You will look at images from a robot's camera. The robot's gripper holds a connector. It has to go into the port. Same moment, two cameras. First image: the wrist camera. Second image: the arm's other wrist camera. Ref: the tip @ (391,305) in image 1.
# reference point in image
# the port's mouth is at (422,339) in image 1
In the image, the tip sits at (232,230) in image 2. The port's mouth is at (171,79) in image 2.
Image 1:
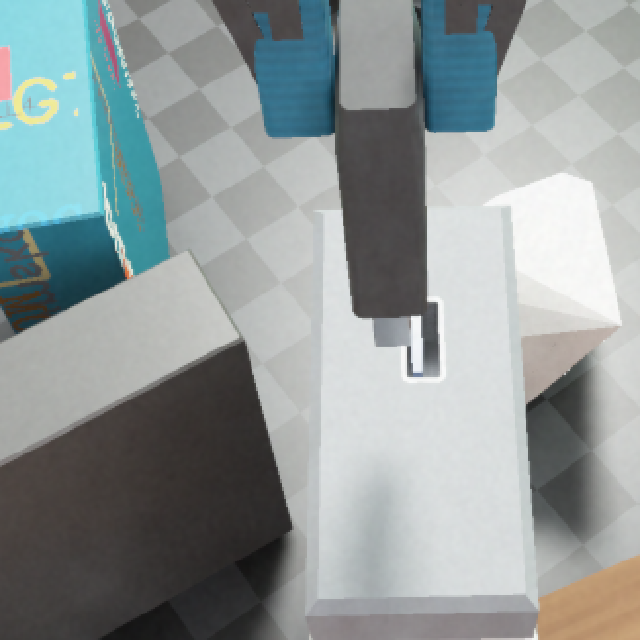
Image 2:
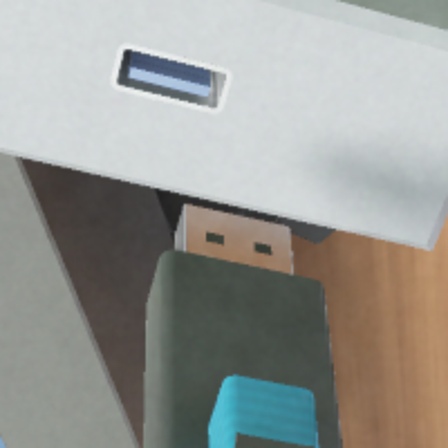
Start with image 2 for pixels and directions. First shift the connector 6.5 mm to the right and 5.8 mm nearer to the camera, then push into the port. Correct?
Not yet. That move goes the wrong way. Move the connector 6.5 mm to the left and 5.8 mm nearer to the camera. Then guide it straight in.
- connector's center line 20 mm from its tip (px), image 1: (386,217)
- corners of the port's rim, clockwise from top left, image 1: (404,301), (438,300), (441,377), (406,378)
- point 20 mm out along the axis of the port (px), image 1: (421,266)
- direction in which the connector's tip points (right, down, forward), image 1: [0.02, 0.52, 0.85]
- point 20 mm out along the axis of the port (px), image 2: (171,168)
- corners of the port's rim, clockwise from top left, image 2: (124,47), (227,73), (217,109), (115,84)
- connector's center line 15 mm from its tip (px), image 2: (236,312)
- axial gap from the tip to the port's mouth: 23.5 mm
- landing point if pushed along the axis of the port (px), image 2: (227,122)
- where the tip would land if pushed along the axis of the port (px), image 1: (396,389)
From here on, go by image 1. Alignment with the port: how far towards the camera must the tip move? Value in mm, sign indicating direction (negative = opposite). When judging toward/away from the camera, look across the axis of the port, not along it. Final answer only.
-7.7
